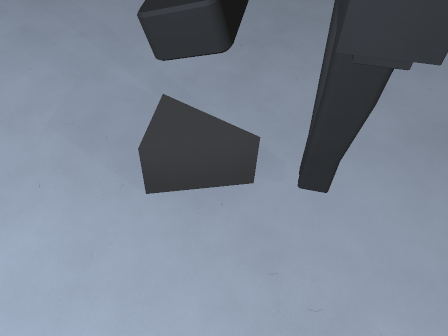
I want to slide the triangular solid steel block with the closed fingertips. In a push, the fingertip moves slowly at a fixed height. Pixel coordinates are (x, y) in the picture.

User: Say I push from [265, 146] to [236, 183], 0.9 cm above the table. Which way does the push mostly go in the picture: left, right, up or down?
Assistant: down

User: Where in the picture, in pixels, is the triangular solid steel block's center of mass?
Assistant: [187, 149]

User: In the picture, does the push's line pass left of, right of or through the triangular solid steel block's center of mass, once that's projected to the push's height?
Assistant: Right of it

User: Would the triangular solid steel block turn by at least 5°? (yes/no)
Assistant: yes
